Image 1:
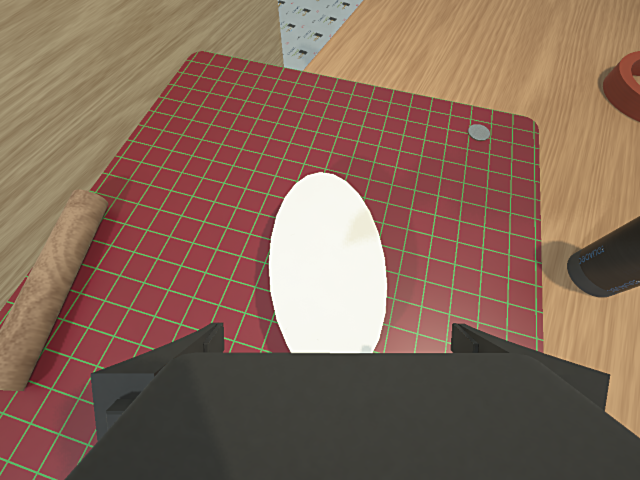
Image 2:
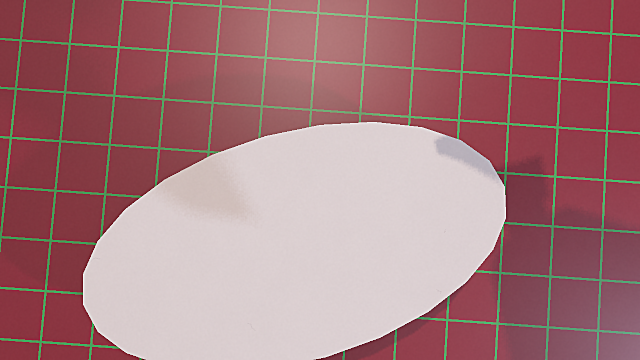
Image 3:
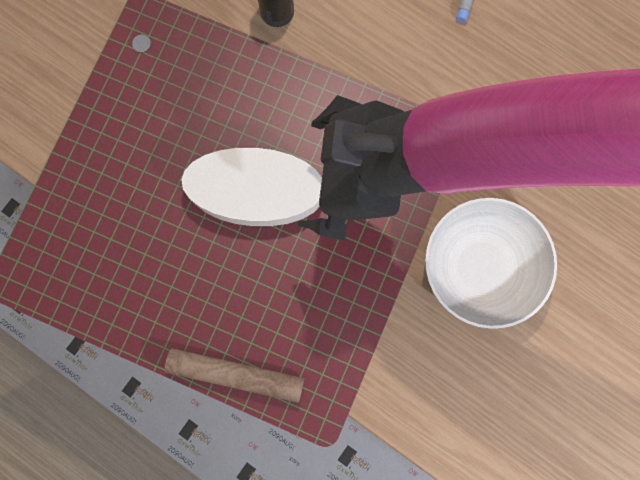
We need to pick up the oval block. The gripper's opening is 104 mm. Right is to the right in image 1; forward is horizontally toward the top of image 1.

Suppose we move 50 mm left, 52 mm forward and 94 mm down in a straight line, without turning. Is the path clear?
No
